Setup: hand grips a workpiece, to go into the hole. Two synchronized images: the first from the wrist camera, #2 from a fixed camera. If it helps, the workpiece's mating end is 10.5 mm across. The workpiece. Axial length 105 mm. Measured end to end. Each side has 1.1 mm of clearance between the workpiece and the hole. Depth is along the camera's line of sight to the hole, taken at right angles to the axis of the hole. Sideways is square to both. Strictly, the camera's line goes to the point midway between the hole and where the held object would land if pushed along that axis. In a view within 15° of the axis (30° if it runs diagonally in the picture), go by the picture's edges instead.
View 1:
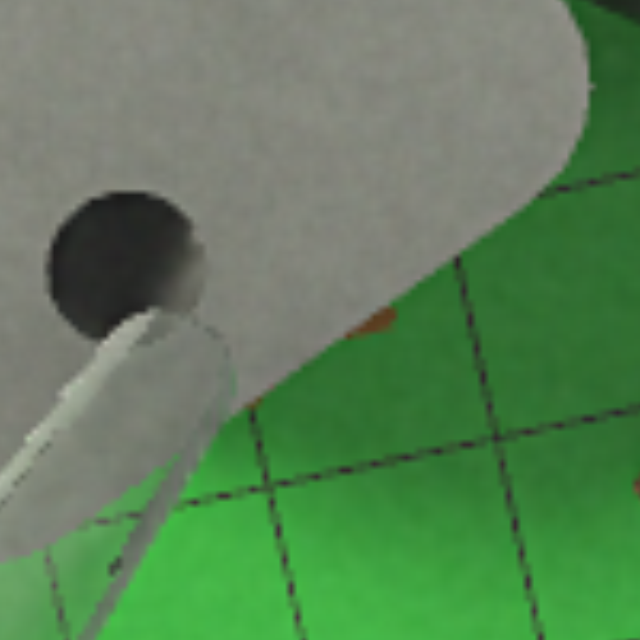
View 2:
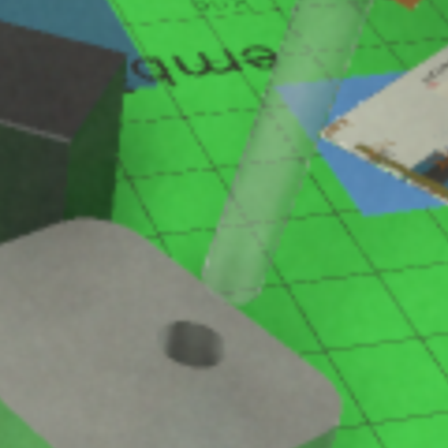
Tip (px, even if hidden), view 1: (169, 374)
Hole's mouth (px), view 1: (126, 269)
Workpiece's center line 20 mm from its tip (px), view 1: (114, 454)
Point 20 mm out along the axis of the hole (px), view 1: (160, 337)
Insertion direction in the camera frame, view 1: [0.00, -0.14, 0.99]
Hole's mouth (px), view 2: (192, 344)
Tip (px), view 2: (230, 281)
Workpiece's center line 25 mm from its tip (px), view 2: (263, 193)
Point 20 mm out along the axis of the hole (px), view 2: (211, 250)
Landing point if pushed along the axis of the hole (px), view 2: (218, 340)
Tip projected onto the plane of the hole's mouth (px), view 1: (147, 329)
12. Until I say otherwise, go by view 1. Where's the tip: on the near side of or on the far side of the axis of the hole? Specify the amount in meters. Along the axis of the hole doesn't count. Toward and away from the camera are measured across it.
0.0052 m to the far side
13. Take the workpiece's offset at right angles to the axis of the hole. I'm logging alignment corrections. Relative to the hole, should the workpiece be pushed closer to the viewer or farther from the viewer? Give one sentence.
It should be pushed closer to the viewer.
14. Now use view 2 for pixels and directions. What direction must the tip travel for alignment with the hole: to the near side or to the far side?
Near side
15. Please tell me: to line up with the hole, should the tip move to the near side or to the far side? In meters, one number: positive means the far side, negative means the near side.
-0.0029
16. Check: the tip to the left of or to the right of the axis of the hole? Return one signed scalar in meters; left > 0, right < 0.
-0.0043
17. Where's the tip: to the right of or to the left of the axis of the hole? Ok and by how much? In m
0.0043 m right
